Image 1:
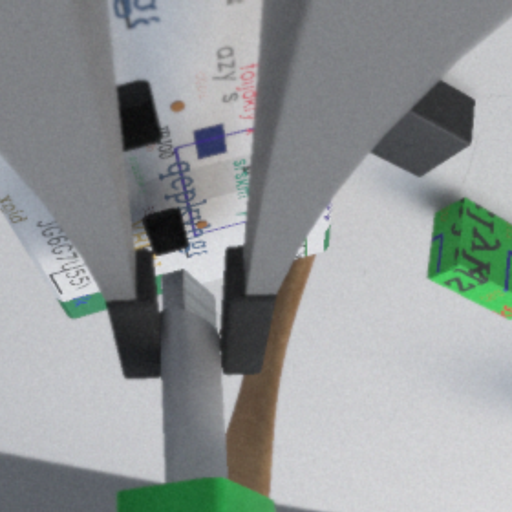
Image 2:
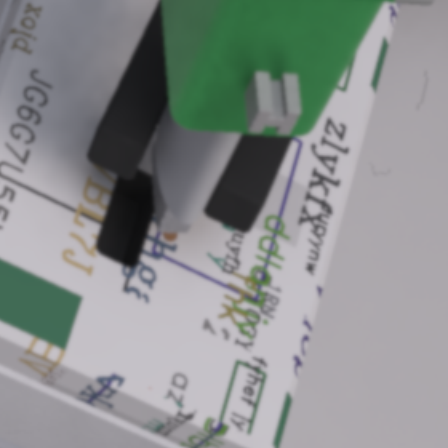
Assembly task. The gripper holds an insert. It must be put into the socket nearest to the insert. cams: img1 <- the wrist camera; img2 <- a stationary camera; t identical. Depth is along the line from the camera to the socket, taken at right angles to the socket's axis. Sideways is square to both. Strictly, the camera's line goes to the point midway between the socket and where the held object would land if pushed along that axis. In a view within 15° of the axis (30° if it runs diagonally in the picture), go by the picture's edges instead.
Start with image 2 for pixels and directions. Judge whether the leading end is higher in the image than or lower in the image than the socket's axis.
lower
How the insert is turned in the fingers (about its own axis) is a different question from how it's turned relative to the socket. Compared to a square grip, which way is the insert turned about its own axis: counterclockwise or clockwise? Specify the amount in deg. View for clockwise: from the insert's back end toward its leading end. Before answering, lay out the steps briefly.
Across its leading end, its midline runs from [153, 191] to [183, 193]
Square in the fingers, that would run from [154, 185] to [182, 198]
So it's rolled about 25° counterclockwise
Answer: counterclockwise, 25 degrees
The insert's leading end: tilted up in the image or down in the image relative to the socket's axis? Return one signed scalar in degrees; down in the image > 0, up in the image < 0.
11
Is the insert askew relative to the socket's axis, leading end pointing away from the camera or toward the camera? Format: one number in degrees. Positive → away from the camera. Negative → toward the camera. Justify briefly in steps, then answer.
Leading end at [168, 192]
30 mm back along its center line: [226, 67]
If it were straight, that would be at [273, 89]
The difference has a component of 14.9 px toward the camera
At about 6.83 px/mm, that's 14.9 / 6.83 = 2.2 mm
Its back end leans asin(2.2 / 30) = 4° that way, so its leading end points away from the camera
Answer: 4
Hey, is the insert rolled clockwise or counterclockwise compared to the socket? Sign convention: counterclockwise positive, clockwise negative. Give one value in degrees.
19
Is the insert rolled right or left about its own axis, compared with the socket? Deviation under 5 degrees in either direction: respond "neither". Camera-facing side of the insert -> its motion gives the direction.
right
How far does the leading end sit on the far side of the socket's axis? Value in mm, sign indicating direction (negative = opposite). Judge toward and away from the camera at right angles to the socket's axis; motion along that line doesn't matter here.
0.0
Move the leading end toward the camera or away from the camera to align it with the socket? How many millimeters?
0.0 mm
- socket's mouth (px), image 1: [166, 232]
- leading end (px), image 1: [189, 285]
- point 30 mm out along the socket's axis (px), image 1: [210, 397]
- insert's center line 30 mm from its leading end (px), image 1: [197, 465]
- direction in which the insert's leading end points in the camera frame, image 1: [-0.06, -0.96, 0.27]
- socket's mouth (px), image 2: [129, 215]
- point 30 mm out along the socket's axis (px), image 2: [226, 118]
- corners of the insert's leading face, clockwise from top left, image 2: [150, 151], [180, 153], [186, 233], [156, 231]
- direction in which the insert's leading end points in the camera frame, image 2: [-0.25, 0.38, 0.89]
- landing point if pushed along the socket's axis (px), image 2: [136, 223]
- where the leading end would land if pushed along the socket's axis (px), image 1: [174, 232]
